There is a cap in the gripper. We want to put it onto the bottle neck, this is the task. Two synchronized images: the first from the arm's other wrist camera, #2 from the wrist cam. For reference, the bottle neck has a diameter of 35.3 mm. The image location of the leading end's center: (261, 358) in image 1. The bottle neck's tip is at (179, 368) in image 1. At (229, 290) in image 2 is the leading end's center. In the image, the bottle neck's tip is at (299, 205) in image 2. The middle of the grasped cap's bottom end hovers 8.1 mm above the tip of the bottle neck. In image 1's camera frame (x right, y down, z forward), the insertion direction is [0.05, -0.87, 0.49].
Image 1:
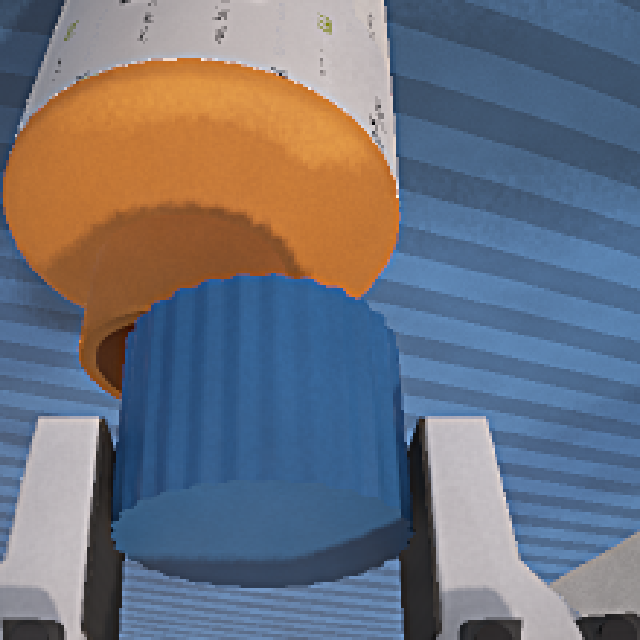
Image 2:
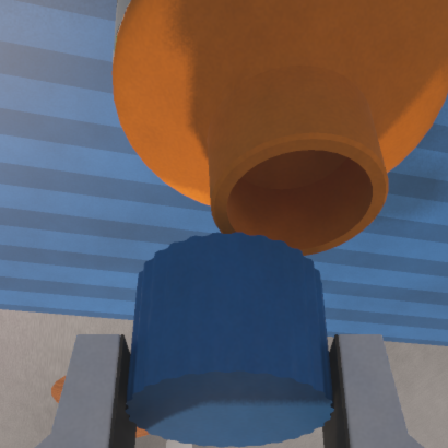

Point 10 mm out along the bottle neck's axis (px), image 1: (173, 420)
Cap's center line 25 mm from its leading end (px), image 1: (261, 517)
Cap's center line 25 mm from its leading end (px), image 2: (229, 397)
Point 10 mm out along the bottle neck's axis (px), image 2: (305, 245)
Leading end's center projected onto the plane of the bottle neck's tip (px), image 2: (227, 260)
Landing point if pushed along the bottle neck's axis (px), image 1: (264, 313)

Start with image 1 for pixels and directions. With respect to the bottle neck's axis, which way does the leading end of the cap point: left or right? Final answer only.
Left

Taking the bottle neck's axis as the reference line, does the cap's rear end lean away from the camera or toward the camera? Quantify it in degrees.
Toward, 1 degree

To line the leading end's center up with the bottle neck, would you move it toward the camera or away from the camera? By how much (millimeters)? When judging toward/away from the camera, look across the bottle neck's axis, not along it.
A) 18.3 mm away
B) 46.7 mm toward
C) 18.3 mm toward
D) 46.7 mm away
A

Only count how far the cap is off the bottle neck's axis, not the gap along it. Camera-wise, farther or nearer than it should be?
Nearer

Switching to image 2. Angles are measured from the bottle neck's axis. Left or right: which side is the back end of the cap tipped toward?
Left

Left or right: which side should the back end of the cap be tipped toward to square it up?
Right

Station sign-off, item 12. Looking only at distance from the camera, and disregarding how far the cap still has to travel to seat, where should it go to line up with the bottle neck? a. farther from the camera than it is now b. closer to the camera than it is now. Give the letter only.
b

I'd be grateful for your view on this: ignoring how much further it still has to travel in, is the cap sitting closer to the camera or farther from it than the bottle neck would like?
farther
